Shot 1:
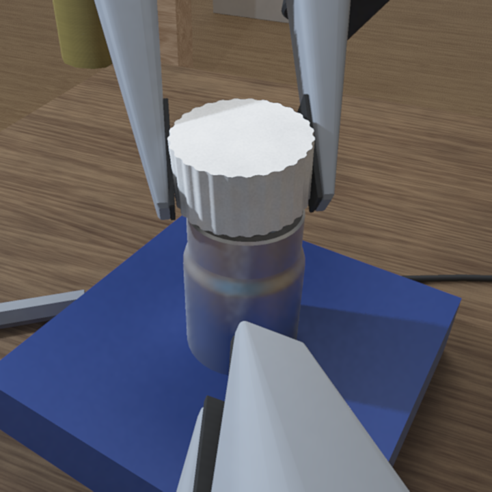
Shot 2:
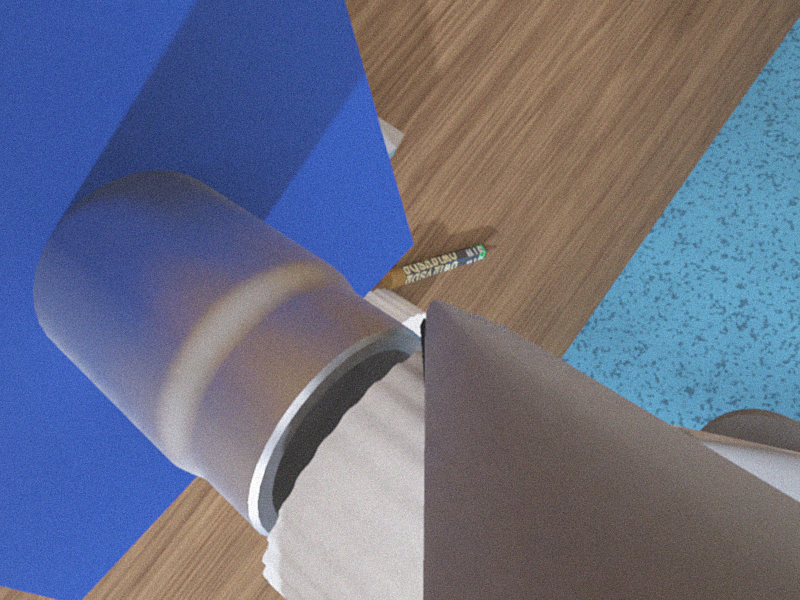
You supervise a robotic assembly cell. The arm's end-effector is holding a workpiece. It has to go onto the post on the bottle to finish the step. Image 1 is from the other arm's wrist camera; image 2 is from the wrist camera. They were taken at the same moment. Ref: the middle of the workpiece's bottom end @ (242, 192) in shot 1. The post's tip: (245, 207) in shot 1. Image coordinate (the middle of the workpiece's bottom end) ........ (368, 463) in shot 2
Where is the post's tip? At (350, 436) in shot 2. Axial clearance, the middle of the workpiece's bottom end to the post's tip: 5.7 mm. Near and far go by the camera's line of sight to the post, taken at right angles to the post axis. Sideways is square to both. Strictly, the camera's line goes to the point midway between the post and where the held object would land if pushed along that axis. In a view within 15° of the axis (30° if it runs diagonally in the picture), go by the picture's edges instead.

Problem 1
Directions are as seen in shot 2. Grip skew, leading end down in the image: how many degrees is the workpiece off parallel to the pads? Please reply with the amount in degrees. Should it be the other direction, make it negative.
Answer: -2.8
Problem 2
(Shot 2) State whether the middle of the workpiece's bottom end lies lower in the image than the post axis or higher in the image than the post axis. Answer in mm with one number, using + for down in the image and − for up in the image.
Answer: 1.6
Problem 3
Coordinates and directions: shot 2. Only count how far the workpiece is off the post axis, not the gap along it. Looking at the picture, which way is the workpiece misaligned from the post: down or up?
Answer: Down
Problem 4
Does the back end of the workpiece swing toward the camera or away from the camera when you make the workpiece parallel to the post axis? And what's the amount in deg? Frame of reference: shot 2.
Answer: Toward, 5.7°
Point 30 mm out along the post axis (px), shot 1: (248, 129)
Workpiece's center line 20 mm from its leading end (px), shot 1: (241, 143)
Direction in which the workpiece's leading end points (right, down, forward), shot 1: [0.01, 0.74, 0.68]
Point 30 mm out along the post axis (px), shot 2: (494, 551)
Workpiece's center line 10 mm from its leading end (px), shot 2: (415, 501)
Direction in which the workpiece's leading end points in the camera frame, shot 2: [-0.77, -0.51, 0.38]
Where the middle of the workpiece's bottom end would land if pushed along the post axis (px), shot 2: (344, 443)
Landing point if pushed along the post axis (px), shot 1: (242, 206)
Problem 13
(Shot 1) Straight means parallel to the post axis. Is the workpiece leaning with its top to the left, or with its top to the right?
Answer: Top to the left
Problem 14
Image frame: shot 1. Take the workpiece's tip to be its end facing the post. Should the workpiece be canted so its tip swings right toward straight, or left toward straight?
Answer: Left
